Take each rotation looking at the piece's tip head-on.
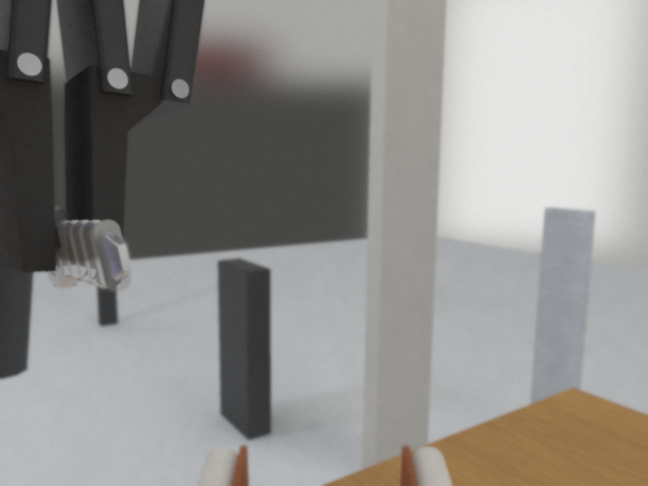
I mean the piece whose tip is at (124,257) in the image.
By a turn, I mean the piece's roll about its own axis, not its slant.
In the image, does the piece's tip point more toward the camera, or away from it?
toward
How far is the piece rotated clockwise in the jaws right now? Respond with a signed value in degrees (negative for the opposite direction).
-11.4
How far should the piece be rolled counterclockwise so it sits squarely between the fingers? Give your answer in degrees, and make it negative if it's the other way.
-11.4
